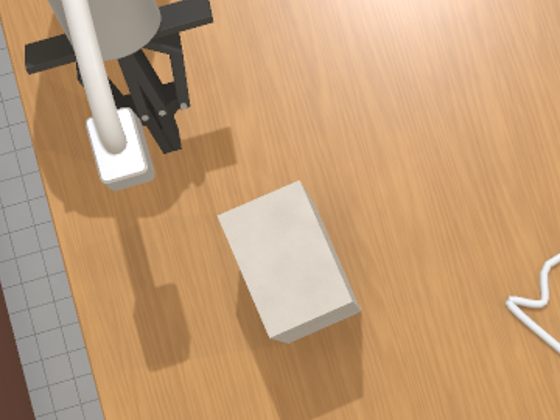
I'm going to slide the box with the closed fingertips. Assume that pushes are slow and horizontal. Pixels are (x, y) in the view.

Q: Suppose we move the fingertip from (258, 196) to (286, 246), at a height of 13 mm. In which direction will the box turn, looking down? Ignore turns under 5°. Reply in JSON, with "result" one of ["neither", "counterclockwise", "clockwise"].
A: {"result": "neither"}
